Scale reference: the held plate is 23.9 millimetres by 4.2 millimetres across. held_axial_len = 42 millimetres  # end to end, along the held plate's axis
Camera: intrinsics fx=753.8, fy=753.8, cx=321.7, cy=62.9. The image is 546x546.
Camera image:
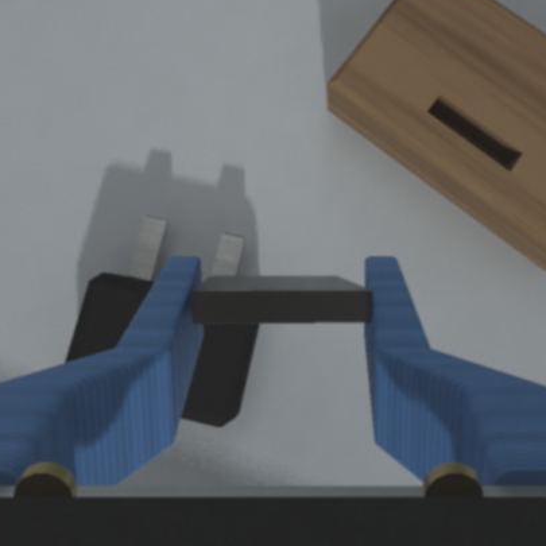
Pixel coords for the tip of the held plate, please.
(273, 287)

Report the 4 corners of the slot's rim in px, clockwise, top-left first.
(439, 94), (523, 153), (510, 172), (426, 111)

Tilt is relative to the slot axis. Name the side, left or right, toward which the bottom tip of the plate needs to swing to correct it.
right

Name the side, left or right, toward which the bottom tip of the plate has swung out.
left

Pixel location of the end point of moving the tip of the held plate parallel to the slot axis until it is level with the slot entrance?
(285, 288)

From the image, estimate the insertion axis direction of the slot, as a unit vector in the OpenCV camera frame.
[0.01, 0.29, 0.96]

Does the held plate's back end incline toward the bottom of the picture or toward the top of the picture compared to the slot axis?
down

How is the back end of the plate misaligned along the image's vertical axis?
Tilted down

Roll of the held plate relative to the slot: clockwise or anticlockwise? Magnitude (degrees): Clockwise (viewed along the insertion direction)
37.4° anticlockwise

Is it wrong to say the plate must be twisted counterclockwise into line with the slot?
Yes

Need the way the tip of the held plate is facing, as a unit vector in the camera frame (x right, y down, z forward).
[-0.10, 0.23, 0.97]

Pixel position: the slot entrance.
(474, 132)

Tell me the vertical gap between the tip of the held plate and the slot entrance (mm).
43

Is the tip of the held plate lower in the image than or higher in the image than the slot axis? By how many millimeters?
38 mm lower
